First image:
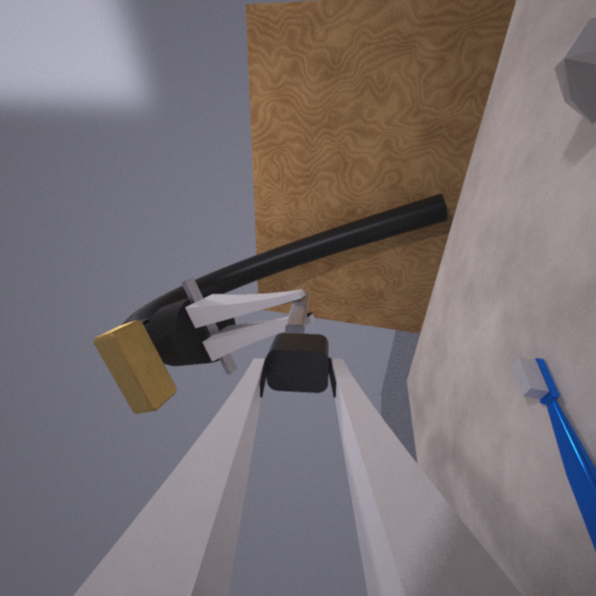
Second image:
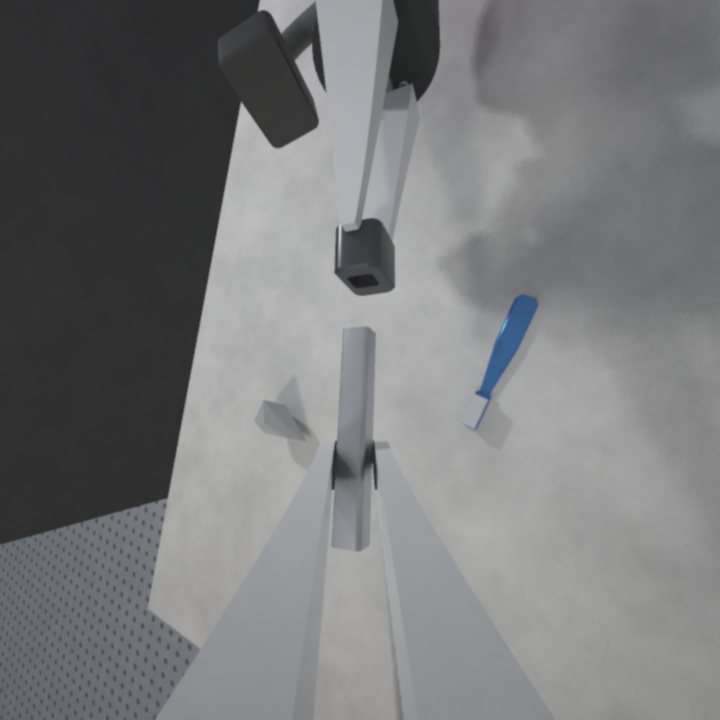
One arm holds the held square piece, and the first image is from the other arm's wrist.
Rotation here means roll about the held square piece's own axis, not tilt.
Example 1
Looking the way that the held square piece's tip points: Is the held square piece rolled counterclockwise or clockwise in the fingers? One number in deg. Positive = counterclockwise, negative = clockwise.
+23
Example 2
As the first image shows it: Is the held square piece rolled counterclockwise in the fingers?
No
